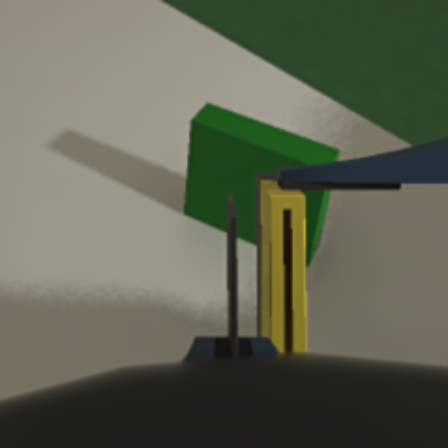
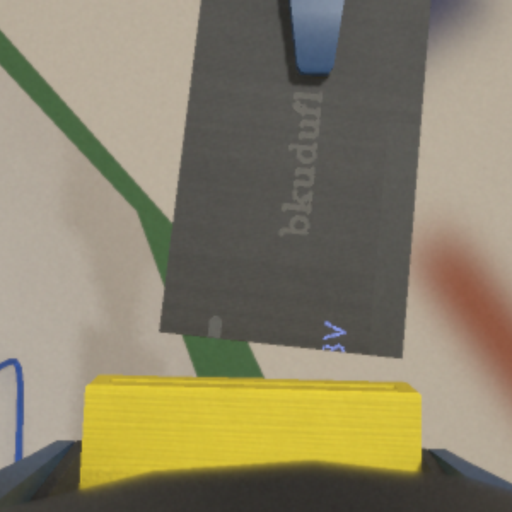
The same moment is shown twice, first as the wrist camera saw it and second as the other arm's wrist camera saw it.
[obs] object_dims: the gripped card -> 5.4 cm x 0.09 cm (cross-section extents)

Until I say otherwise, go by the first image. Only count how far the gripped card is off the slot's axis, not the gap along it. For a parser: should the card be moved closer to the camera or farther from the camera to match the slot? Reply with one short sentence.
It should be moved farther from the camera.
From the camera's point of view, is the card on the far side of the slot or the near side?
The near side
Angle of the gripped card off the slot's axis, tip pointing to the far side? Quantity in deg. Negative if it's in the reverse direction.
5
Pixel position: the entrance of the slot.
(288, 314)
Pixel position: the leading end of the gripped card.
(229, 295)
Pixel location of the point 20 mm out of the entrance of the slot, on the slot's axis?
(297, 339)
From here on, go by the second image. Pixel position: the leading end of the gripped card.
(280, 345)
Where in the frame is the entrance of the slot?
(253, 383)
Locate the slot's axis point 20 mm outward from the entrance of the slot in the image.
(256, 278)
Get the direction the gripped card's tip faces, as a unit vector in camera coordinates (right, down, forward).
[-0.11, 0.99, -0.12]
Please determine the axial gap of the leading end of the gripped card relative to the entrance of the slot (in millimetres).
4.7
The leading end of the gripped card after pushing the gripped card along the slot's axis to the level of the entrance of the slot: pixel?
(280, 367)
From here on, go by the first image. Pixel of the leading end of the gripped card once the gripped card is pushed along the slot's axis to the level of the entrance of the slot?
(228, 290)
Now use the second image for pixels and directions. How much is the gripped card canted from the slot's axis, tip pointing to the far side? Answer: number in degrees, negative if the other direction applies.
-1
